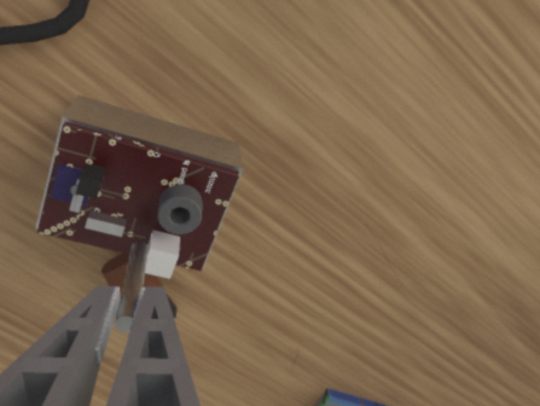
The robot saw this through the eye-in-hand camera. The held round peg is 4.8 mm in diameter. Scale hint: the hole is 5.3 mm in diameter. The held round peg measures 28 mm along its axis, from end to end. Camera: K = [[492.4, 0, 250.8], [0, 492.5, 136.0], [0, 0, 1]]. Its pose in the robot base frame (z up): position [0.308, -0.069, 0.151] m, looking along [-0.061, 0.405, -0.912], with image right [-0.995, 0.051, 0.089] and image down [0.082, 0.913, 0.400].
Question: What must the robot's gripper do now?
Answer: Move the held round peg 9 mm right and 11 mm toward the camera. Then slide it straight in.

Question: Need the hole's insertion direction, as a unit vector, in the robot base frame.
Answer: [0.00, 0.00, -1.00]

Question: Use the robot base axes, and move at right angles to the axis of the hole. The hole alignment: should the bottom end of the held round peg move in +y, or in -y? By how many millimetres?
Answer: -y, 8 mm

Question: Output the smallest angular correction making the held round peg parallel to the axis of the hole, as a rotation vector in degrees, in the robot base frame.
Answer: [0, 0, 0]

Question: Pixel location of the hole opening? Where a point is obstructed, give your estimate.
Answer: [179, 216]

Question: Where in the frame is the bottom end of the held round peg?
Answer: [139, 248]

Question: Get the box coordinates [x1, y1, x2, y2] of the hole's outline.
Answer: [169, 208, 189, 224]

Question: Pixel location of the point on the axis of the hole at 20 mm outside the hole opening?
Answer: [176, 264]

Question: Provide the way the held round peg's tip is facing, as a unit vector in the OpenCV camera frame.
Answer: [-0.10, -0.40, 0.91]

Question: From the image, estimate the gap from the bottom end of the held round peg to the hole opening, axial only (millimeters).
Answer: 1 mm

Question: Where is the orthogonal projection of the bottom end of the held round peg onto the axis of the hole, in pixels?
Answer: [179, 218]

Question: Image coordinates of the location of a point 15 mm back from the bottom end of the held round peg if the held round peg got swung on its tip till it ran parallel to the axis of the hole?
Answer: [132, 286]

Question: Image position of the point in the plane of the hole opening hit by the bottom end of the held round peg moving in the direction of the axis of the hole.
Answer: [140, 246]
